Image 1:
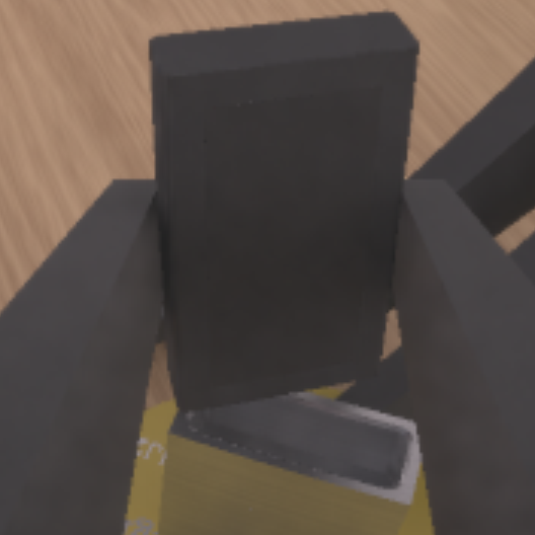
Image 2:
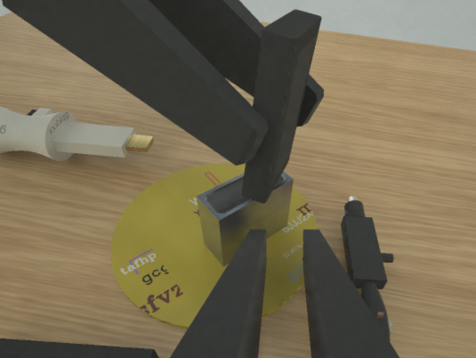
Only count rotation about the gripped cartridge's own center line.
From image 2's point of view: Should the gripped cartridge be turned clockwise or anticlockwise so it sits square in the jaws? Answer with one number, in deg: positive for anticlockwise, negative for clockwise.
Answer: -15
